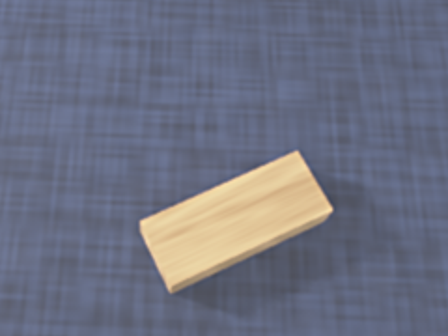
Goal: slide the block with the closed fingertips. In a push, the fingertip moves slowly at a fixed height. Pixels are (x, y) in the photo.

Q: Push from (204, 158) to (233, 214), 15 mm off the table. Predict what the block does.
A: It slides along with almost no turn.
